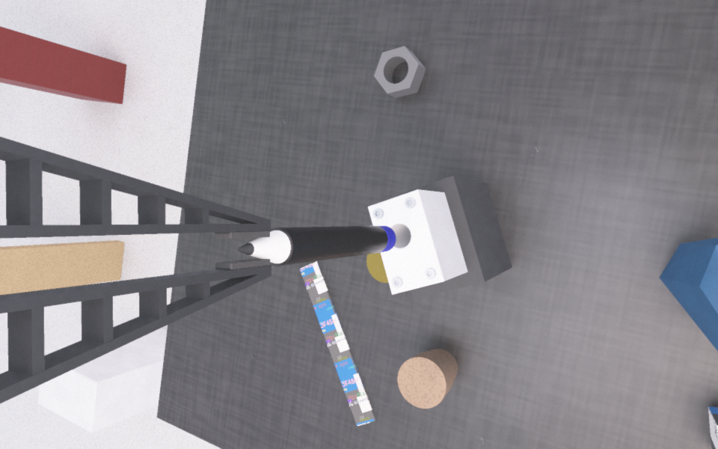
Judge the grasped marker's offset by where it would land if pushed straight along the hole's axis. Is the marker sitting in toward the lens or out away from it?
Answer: in
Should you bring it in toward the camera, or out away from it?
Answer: Out away from it
